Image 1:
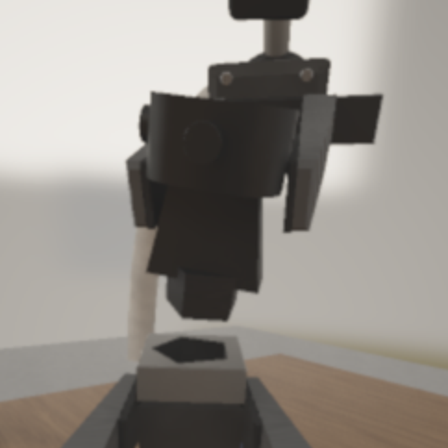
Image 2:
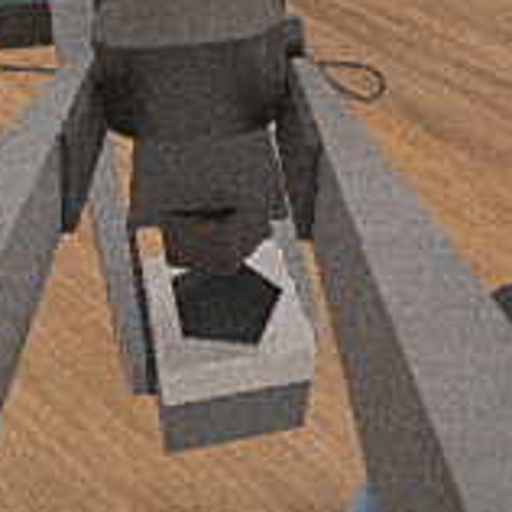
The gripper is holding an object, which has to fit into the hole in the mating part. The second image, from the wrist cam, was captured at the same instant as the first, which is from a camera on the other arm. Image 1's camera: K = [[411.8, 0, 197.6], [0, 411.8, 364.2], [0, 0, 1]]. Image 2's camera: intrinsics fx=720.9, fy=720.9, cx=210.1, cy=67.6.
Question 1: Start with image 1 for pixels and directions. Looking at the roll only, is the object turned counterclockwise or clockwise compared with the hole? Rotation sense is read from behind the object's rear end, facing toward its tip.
clockwise
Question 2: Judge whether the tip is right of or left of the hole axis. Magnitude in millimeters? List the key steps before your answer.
Tip at (201, 307), hole at (192, 349)
Gap along the axis ≈ 12.8 mm
Pushed straight in, it lands at (200, 352)
Its miss has a component of 7.7 px right
Scale that way ≈ 3.61 px/mm
Offset = 7.7 / 3.61 = 2.1 mm
=> 2.1 mm right
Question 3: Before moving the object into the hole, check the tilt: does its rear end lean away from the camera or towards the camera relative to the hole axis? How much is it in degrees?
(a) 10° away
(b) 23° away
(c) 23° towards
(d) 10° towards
d
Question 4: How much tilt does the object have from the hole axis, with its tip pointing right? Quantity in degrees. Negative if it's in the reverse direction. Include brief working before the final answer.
Tip at (201, 307)
30 mm back along its center line: (217, 184)
If it were straight, that would be at (206, 181)
The difference has a component of 10.6 px right
At about 4.37 px/mm, that's 10.6 / 4.37 = 2.4 mm
Its rear end leans asin(2.4 / 30) = 5° that way, so its tip points left
=> -5
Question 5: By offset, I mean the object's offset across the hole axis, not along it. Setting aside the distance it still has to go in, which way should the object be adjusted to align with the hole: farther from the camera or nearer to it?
Farther
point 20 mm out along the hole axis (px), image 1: (194, 277)
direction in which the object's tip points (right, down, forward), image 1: [-0.11, 0.84, 0.53]
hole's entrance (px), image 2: (224, 298)
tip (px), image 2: (212, 243)
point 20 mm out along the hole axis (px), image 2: (229, 224)
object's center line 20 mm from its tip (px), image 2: (202, 149)
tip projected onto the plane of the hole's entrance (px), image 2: (211, 289)
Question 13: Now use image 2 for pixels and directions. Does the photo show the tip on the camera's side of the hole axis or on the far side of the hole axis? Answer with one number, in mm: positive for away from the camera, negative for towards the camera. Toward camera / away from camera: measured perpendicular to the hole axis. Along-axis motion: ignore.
+2.0
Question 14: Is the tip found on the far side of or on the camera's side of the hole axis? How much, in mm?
2.0 mm to the far side
